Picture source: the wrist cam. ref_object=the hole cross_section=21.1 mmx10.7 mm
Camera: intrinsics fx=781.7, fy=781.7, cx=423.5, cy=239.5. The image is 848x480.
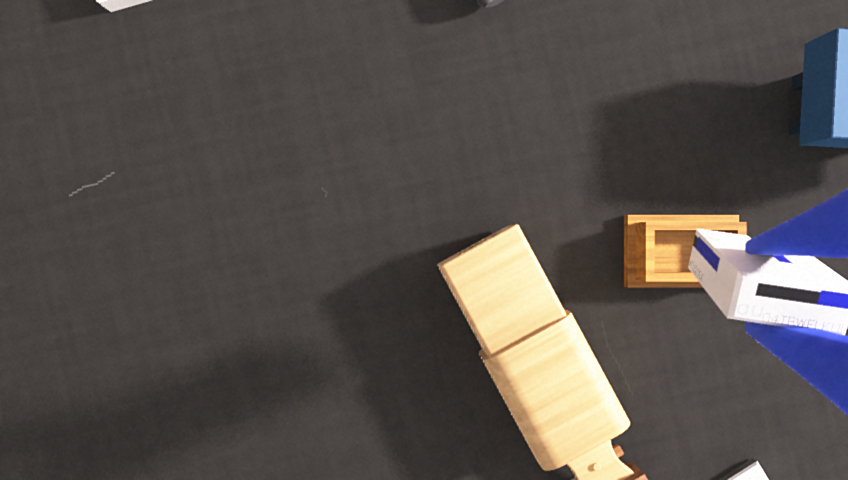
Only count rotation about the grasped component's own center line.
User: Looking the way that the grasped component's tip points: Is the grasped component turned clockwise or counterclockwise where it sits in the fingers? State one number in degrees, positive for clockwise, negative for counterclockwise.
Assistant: 9
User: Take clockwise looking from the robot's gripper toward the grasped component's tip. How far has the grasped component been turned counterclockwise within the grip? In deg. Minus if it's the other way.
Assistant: -9
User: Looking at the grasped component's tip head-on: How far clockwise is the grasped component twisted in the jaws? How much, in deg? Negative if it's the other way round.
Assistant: -9
